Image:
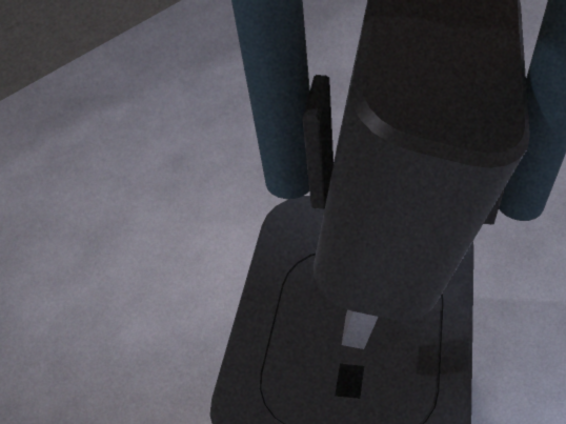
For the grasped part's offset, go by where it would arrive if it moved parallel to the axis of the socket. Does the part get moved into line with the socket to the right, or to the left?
left
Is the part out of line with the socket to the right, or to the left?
right
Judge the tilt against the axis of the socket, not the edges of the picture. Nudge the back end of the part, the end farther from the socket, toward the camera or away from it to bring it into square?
Away from it
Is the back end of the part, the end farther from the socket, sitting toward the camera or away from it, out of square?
Toward the camera
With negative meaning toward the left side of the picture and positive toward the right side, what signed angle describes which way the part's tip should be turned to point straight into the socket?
+10.9°
